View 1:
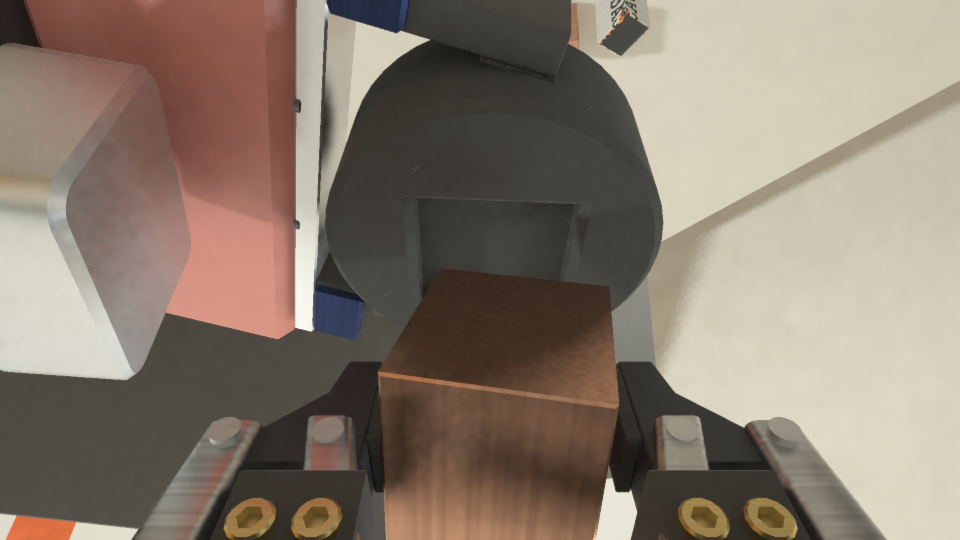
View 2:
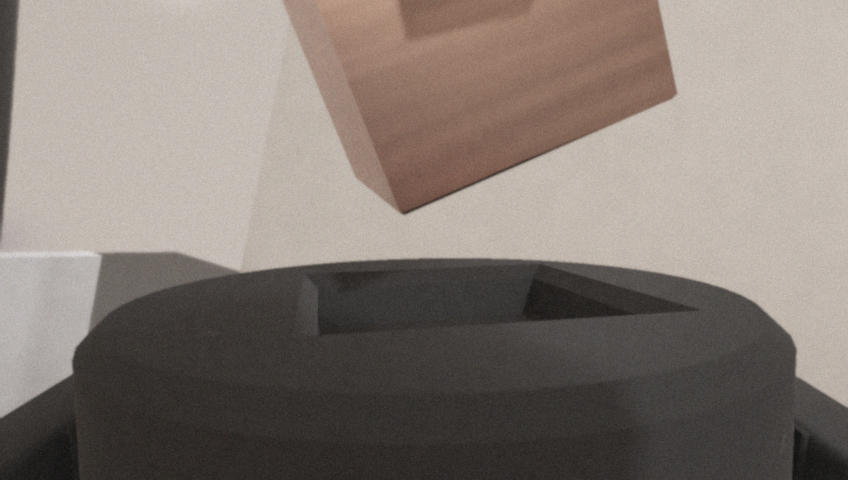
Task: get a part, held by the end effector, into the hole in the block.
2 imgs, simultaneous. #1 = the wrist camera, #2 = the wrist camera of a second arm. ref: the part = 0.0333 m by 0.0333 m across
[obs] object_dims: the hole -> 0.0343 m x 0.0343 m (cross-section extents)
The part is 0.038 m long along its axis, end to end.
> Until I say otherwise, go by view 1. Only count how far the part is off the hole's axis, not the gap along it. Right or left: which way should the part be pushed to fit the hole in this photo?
It should be pushed to the left.
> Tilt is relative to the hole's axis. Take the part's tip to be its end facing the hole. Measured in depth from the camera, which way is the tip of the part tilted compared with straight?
Away from the camera
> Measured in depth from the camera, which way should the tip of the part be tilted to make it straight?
Toward the camera
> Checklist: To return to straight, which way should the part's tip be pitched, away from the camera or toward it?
The tip should be pitched 22.5° toward the camera.
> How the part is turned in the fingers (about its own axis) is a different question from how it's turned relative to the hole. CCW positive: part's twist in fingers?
-2.1°
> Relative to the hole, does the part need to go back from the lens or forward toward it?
Forward toward the lens, 6.2 mm.
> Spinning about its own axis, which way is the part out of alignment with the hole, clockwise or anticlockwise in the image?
It's out anticlockwise.
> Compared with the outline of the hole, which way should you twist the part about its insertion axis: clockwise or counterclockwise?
Twist it clockwise.
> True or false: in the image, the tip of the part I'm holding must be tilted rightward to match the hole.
False
